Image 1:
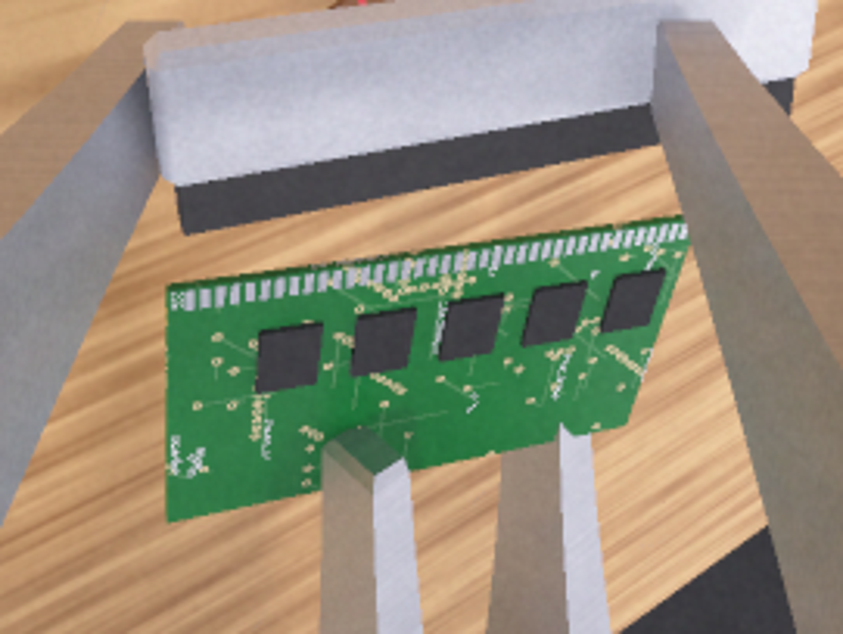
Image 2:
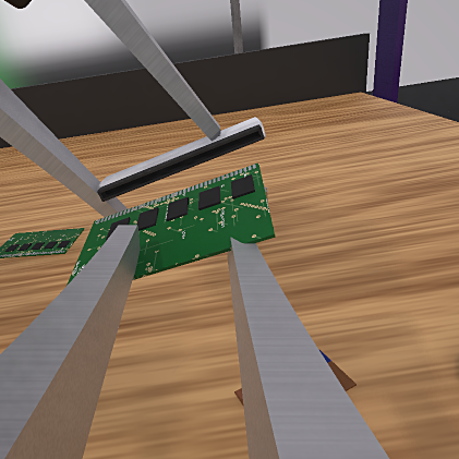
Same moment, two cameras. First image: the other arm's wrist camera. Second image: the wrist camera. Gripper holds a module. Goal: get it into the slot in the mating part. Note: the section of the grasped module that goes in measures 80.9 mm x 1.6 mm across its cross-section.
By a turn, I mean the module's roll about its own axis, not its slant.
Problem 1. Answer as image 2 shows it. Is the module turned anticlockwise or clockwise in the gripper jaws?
anticlockwise
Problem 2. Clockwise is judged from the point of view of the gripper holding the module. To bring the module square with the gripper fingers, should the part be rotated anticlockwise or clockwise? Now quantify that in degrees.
22° clockwise
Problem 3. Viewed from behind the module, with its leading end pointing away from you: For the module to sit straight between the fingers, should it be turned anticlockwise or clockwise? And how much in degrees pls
22° clockwise
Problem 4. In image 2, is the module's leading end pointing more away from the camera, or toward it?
away
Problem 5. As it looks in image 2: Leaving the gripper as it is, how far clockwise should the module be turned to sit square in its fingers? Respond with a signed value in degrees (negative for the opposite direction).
22
